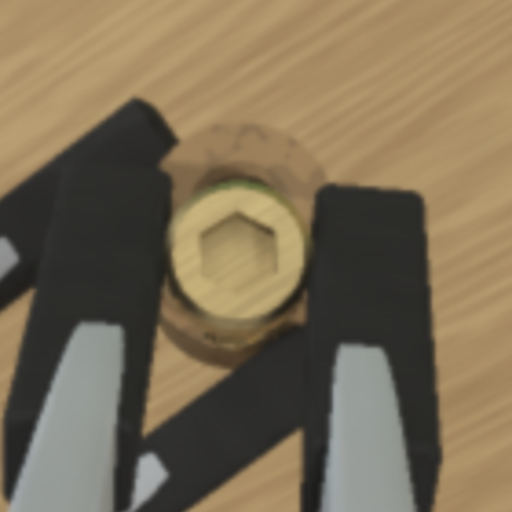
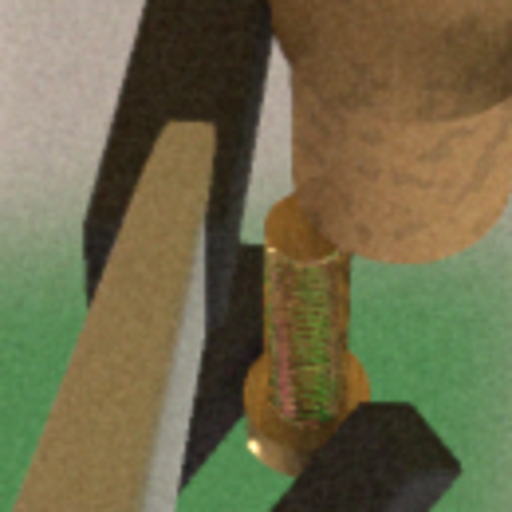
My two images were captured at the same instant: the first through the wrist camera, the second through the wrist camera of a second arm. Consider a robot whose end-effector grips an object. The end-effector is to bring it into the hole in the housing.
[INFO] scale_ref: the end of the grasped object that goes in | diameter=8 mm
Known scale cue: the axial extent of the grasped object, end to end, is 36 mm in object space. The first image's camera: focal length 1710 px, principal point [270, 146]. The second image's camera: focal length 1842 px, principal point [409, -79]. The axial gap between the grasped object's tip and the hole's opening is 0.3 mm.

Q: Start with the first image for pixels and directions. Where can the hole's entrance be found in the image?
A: [240, 214]

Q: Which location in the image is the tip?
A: [233, 311]

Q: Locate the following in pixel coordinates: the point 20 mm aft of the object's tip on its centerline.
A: [235, 282]

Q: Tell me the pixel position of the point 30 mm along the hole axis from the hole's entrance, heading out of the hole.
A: [245, 149]

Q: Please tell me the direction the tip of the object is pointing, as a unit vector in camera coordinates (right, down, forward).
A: [-0.03, 0.23, 0.97]

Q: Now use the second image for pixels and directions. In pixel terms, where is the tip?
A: [307, 225]

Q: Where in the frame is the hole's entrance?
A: [402, 168]

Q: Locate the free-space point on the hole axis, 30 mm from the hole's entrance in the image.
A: [390, 342]

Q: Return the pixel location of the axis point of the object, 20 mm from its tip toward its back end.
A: [307, 344]

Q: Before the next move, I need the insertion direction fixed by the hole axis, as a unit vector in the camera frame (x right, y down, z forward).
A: [0.04, -0.68, -0.73]

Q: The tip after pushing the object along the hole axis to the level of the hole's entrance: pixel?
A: [307, 223]

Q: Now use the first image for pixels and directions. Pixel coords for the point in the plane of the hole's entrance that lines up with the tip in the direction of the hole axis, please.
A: [233, 312]

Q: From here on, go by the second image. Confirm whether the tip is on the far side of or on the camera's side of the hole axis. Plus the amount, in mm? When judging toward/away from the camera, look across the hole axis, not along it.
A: 6.1 mm to the camera's side

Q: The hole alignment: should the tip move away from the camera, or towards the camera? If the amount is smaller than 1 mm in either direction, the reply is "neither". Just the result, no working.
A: away

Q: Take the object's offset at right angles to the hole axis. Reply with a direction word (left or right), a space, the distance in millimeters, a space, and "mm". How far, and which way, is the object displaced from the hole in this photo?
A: left 8.2 mm

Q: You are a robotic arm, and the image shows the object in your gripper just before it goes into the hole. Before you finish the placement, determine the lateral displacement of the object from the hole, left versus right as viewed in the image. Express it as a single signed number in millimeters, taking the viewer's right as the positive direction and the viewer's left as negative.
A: -8.2 mm
